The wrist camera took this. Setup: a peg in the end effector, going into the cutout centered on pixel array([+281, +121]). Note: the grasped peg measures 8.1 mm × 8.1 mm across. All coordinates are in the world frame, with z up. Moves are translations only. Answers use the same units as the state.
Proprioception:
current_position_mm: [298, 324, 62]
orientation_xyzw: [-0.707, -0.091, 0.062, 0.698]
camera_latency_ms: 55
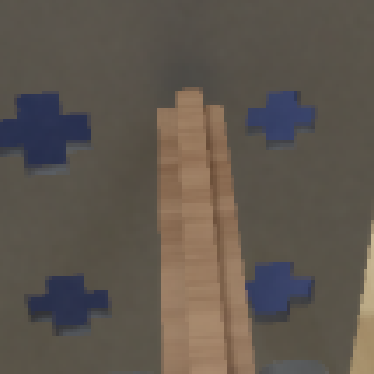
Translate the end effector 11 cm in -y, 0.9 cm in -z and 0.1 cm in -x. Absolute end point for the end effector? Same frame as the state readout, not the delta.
[297, 214, 53]
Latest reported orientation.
[-0.707, -0.091, 0.062, 0.698]
